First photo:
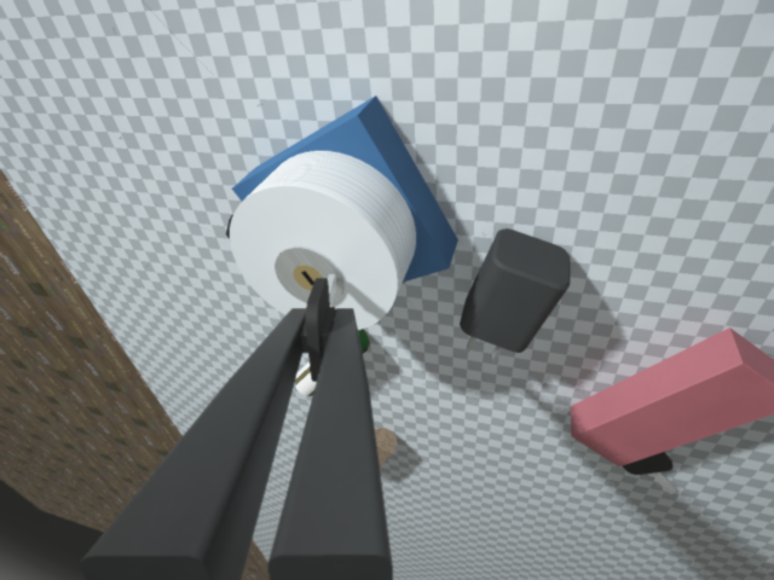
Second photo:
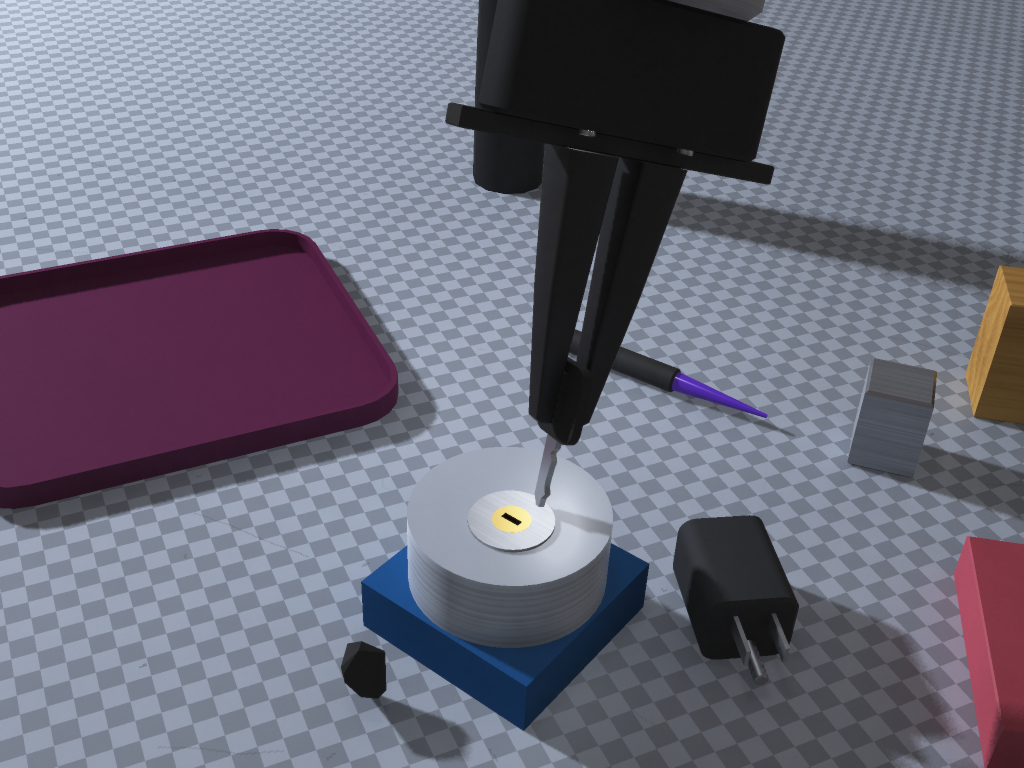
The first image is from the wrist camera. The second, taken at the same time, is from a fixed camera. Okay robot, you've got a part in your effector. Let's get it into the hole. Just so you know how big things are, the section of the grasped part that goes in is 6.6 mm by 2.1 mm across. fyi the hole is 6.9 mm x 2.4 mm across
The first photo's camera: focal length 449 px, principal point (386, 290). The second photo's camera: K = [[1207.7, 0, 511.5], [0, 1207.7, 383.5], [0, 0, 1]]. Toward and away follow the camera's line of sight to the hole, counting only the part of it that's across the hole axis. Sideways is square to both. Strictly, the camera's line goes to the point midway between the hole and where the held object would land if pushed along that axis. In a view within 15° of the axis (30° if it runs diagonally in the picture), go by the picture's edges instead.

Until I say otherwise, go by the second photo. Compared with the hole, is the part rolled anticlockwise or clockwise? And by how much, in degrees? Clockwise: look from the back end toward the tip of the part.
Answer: 30° clockwise

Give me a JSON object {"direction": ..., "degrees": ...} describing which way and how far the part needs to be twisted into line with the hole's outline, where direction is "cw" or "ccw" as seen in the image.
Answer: {"direction": "ccw", "degrees": 30}

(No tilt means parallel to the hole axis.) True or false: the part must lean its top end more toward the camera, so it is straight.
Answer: True

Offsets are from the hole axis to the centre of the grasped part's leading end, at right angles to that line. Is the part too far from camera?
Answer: Yes

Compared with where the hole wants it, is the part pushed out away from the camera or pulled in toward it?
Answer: Pushed out

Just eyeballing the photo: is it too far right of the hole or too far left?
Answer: It's too far right.

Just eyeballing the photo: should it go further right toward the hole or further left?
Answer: It should go further left.

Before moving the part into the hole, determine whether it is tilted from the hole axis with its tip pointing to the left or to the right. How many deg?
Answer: 9° left

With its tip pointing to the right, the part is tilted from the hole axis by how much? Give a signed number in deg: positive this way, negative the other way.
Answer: -9
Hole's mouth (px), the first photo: (308, 278)
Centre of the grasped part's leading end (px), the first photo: (333, 279)
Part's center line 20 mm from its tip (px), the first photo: (326, 303)
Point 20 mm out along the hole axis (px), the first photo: (284, 314)
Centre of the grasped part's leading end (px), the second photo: (539, 505)
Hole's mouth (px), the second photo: (511, 519)
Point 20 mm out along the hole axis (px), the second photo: (513, 471)
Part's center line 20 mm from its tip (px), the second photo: (552, 447)
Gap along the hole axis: 0.7 mm
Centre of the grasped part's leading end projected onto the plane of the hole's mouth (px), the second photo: (539, 507)
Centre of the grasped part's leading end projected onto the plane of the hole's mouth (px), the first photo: (334, 278)

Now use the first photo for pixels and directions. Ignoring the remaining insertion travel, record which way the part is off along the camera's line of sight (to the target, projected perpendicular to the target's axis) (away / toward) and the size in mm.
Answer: Toward, 7.5 mm

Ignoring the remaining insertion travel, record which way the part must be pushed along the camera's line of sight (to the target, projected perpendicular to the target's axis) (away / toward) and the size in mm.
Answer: Away, 7.5 mm

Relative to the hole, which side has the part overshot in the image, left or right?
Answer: Right

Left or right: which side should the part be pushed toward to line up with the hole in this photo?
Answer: left
